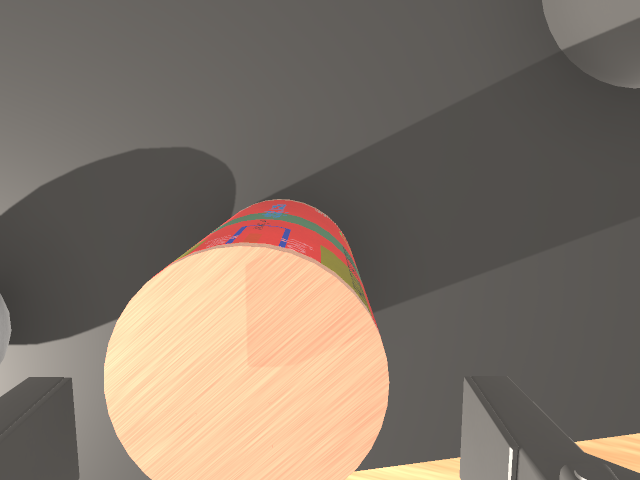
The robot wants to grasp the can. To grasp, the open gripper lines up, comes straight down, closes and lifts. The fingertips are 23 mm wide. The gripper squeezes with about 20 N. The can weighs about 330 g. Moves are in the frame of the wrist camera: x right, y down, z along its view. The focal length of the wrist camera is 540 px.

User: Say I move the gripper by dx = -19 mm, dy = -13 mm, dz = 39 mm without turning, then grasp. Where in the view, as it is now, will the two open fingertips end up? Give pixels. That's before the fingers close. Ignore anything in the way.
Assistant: (72, 334) and (359, 334)

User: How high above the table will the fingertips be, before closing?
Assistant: 95 mm

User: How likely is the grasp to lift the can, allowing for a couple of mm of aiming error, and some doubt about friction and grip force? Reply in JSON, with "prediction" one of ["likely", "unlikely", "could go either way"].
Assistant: {"prediction": "unlikely"}
